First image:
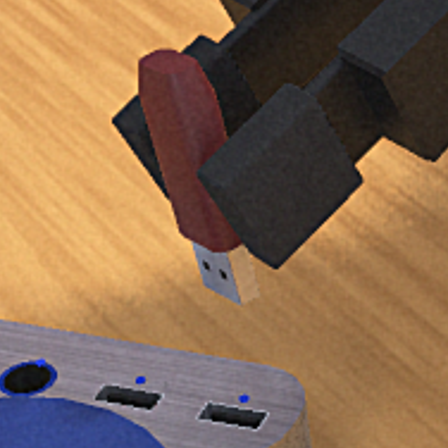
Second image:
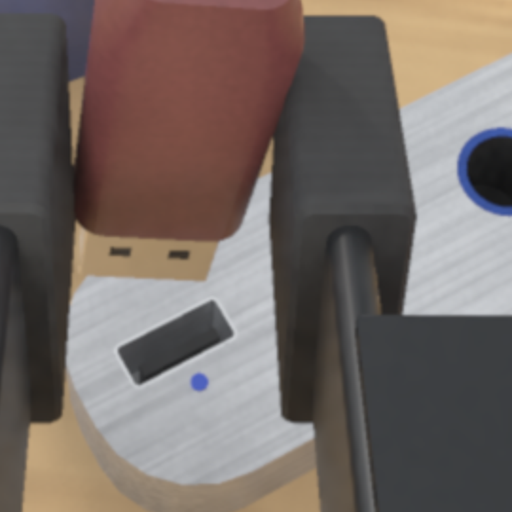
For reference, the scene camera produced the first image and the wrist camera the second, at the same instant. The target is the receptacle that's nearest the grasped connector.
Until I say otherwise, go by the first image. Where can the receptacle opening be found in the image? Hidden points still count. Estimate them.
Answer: (232, 416)

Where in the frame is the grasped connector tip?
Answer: (232, 291)

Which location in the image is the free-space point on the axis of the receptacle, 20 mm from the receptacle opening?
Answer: (219, 331)

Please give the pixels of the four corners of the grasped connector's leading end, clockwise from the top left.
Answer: (203, 286), (223, 275), (261, 295), (241, 307)

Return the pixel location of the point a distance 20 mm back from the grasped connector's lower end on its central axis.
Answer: (205, 195)

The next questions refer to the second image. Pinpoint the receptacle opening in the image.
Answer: (175, 342)

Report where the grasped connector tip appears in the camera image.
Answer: (143, 257)

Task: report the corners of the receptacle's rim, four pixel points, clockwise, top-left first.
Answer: (115, 349), (214, 298), (236, 335), (136, 387)

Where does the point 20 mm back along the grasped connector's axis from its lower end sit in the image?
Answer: (168, 153)

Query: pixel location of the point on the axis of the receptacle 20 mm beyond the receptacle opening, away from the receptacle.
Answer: (179, 276)

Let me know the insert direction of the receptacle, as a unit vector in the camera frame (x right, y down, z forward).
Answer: [-0.04, 0.42, 0.91]

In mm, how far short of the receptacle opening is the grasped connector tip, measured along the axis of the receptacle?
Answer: 29.6 mm

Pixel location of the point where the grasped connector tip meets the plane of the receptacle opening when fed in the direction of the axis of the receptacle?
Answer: (143, 359)

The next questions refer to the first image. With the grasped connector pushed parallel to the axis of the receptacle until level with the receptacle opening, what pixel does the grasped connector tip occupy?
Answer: (252, 419)

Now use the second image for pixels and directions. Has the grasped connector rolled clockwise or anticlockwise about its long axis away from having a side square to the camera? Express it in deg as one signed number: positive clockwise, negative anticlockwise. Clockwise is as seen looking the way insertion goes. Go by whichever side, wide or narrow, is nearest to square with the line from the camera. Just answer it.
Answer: -11.5

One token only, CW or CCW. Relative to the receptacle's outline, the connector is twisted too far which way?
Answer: CW

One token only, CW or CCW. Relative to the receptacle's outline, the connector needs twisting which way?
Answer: CCW

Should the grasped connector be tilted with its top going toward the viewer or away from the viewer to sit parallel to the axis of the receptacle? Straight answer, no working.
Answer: toward

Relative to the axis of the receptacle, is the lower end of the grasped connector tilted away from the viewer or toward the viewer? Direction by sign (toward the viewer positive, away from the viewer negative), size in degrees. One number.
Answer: 3.6

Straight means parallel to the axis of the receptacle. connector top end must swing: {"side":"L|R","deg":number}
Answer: {"side":"L","deg":5.8}

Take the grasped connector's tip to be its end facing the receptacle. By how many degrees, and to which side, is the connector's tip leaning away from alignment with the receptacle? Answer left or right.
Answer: 5.8 degrees, left

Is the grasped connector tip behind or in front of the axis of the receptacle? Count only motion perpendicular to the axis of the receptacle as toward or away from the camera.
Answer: in front

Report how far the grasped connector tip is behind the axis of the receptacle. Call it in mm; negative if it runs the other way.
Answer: -2.0
